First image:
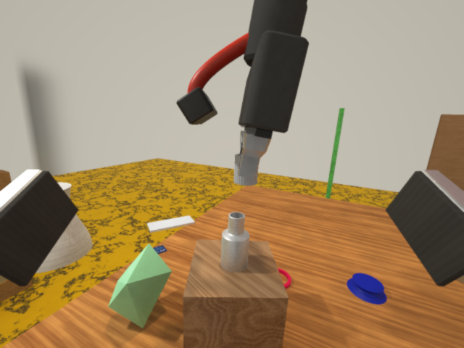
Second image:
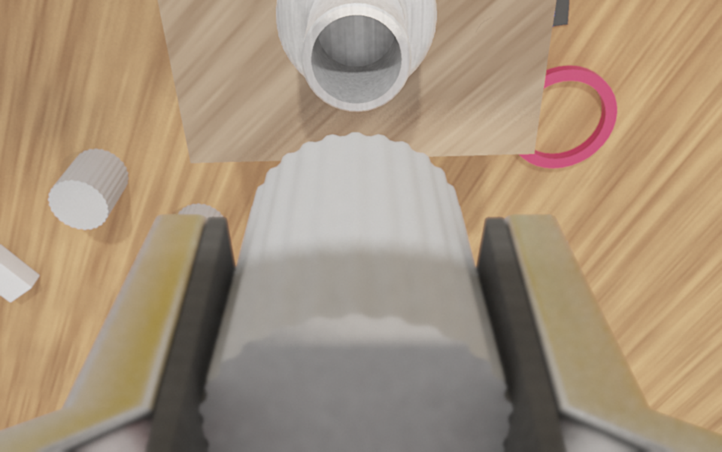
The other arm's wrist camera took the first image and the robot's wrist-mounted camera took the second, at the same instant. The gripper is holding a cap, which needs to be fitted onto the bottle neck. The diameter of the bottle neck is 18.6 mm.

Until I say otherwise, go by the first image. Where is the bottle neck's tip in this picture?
[236, 215]

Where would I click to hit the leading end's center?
[245, 182]

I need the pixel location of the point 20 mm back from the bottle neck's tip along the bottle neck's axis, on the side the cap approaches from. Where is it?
[237, 198]

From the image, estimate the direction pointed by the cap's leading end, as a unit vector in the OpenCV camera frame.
[-0.05, 0.97, 0.23]

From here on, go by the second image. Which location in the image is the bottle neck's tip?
[356, 60]

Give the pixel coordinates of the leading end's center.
[355, 228]

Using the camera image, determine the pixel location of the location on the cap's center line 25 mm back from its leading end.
[355, 386]

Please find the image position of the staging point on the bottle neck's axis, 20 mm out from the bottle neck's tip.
[356, 108]

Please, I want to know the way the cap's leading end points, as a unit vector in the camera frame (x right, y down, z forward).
[0.00, -0.56, 0.83]

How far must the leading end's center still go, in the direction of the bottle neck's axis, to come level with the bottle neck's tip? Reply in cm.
3.9 cm

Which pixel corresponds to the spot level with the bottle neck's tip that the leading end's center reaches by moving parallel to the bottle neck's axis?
[355, 102]

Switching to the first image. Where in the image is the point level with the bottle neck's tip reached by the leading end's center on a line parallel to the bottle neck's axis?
[243, 215]

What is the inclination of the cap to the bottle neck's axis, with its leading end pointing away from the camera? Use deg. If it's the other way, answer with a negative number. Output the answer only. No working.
0

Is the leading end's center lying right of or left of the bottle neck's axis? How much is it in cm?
right, 0.7 cm
